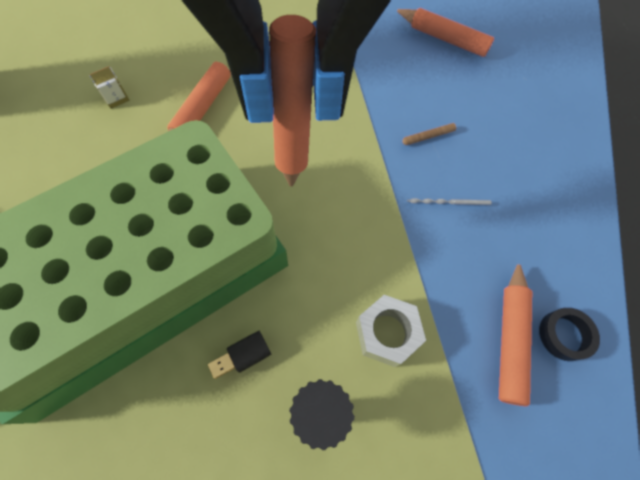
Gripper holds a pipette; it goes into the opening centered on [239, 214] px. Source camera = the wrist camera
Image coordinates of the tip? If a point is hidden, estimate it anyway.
(291, 184)
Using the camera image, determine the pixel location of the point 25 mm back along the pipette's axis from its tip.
(291, 147)
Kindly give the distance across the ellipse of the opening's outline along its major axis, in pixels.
26
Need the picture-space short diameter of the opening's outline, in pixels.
22
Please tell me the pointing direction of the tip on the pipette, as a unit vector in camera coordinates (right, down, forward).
[-0.07, 0.51, 0.86]
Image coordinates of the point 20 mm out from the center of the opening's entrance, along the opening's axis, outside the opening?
(231, 193)
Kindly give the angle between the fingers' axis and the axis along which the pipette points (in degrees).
8
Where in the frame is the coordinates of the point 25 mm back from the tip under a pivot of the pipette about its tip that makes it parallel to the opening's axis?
(289, 154)
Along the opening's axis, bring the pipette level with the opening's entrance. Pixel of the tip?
(291, 192)
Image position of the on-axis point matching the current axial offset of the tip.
(236, 206)
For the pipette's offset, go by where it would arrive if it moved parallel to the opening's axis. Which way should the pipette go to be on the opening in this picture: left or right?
left
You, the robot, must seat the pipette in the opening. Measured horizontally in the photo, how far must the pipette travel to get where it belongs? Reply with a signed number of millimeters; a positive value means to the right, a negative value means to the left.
-27 mm
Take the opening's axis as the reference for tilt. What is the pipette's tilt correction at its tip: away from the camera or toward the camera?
The tip needs 7° away from the camera.
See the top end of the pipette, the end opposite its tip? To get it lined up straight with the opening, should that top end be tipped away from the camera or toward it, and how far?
Toward the camera, 7 degrees.
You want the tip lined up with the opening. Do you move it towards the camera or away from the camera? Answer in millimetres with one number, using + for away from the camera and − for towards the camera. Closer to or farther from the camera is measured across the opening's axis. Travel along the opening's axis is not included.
-6
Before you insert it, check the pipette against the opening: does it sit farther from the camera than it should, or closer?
Farther
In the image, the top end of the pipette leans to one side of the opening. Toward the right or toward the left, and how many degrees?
Toward the right, 4°
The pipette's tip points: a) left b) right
a
